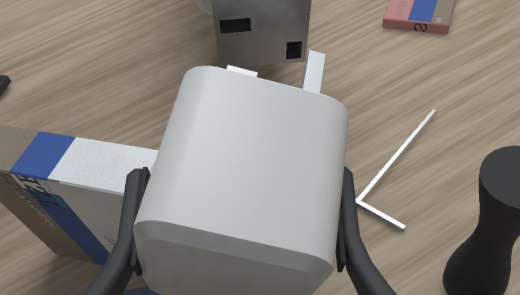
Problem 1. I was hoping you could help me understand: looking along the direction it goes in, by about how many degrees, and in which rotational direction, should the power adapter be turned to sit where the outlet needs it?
10° counterclockwise
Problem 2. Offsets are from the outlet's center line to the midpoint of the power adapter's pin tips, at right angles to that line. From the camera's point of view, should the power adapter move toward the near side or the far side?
Toward the near side.
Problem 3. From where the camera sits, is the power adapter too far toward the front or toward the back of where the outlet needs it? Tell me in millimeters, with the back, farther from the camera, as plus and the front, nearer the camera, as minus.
+3 mm
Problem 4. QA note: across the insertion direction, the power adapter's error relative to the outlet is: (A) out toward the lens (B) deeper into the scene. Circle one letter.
B
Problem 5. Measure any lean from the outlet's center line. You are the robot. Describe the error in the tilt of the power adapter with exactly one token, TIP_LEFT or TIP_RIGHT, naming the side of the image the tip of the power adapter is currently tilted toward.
TIP_RIGHT
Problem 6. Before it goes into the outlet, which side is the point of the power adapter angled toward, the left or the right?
It's angled toward the right.
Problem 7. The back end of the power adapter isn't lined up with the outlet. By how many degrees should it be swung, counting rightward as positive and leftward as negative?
+16°
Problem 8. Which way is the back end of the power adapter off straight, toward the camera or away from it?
Toward the camera, by 3°.
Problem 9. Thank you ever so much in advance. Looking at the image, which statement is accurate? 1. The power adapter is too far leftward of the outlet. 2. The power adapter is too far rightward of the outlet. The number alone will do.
1
